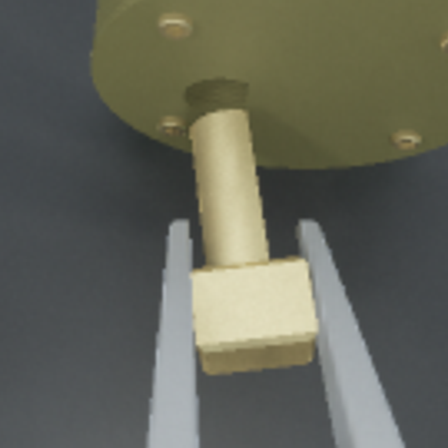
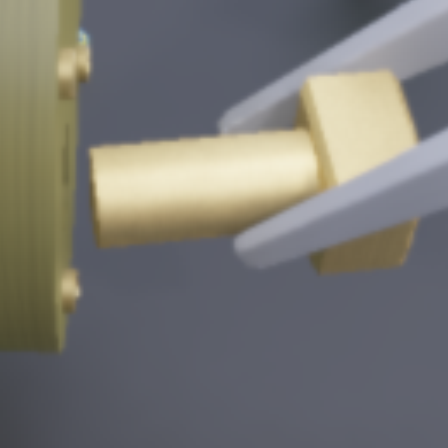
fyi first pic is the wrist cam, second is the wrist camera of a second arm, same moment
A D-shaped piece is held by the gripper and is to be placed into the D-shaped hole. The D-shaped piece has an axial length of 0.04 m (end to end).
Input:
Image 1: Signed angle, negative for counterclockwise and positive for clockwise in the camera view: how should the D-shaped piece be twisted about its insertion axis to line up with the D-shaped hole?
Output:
5°

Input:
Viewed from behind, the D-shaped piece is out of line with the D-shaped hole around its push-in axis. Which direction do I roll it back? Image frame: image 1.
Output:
Clockwise

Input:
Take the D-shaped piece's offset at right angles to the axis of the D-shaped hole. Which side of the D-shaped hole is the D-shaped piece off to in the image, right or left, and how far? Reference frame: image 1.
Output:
Right, 0.9 mm

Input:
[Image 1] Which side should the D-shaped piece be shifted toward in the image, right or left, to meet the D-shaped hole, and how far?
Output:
Left, 0.9 mm

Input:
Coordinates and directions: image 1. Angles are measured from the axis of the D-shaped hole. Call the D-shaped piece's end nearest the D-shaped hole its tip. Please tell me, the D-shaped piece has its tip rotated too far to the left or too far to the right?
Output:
Too far to the left.

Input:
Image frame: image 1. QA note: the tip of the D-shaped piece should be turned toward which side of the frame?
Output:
Right

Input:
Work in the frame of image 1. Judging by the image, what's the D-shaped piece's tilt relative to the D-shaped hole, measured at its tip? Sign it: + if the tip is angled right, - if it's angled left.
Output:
-9°

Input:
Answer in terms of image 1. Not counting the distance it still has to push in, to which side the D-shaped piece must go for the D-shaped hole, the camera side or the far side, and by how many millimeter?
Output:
To the camera side, 4.8 mm.

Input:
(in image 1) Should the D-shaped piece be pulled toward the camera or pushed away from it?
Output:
pulled
